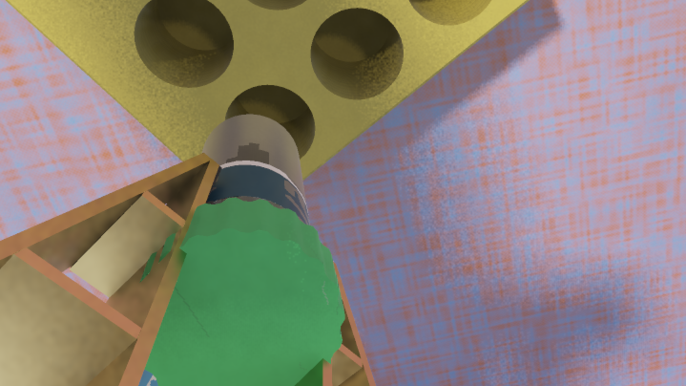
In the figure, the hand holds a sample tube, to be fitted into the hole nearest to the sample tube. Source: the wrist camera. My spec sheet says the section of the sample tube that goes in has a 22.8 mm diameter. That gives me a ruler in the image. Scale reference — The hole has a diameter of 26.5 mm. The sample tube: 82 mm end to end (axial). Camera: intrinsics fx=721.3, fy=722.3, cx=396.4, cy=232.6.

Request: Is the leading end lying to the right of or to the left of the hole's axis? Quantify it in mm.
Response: 3.7 mm left

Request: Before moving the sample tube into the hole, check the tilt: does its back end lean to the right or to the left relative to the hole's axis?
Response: Right

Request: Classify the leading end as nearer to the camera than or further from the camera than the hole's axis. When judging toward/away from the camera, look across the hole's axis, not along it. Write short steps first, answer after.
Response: Leading end at (251, 160), hole at (270, 128)
Gap along the axis ≈ 41.7 mm
Pushed straight in, it lands at (260, 99)
Its miss has a component of 26.9 px nearer to the camera
Scale that way ≈ 3.22 px/mm
Offset = 26.9 / 3.22 = 8.4 mm
=> Nearer

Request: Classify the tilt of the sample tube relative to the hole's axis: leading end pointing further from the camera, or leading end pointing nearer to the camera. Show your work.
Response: Leading end at (251, 160)
50 mm back along its center line: (246, 238)
If it were straight, that would be at (232, 277)
The difference has a component of 38.8 px nearer to the camera
At about 4.73 px/mm, that's 38.8 / 4.73 = 8.2 mm
Its back end leans asin(8.2 / 50) = 9° that way, so its leading end points further from the camera
=> Further
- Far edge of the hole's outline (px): (264, 168)
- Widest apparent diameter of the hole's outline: 91 px
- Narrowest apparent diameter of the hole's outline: 83 px
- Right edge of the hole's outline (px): (314, 135)
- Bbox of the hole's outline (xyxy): [224, 84, 315, 168]
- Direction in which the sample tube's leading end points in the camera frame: [-0.17, -0.37, 0.92]
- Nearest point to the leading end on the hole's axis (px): (262, 193)
